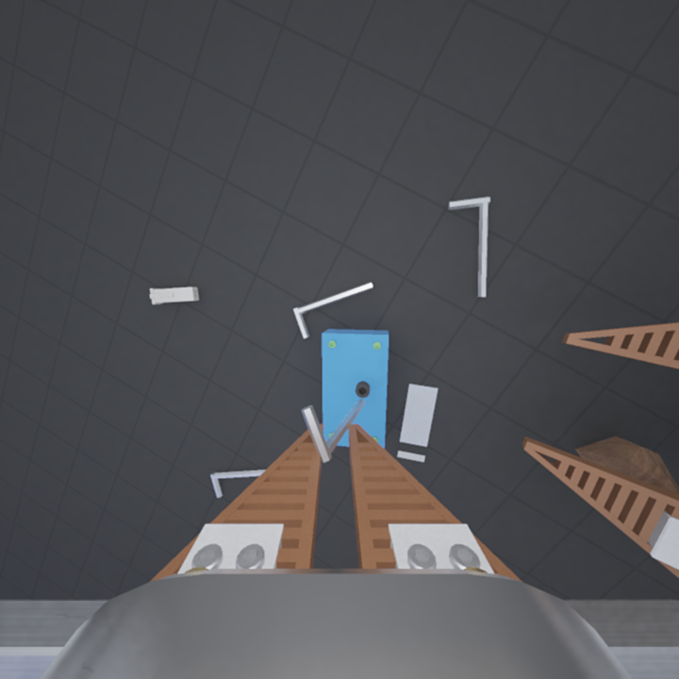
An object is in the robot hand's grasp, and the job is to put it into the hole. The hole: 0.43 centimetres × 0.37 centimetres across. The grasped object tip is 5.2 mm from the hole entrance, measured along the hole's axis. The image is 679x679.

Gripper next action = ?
Tilt the object's back end 11° to the right, pivoting on its tip. Twist it 23° clockwise, as seen from its back end. Shift the object 1 mm to the left and 3 mm nearer to the camera. Then push it straight in.
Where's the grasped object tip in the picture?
(361, 401)
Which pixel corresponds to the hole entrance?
(362, 391)
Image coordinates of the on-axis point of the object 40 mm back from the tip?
(329, 445)
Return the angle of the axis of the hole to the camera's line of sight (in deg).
22°
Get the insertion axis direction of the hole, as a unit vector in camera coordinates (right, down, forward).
[0.17, -0.17, 0.97]
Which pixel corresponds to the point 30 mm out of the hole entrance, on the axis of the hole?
(356, 419)
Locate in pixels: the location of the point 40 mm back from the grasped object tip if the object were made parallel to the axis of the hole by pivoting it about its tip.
(352, 451)
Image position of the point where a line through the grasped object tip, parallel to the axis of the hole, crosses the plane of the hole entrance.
(362, 397)
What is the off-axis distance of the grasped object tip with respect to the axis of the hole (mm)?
3 mm
